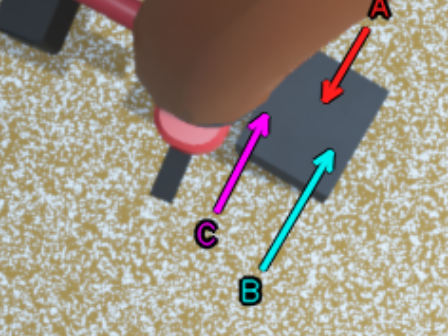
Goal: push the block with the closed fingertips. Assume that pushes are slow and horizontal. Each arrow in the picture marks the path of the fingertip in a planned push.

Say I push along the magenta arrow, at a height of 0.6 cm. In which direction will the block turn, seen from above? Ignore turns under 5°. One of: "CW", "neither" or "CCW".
CW
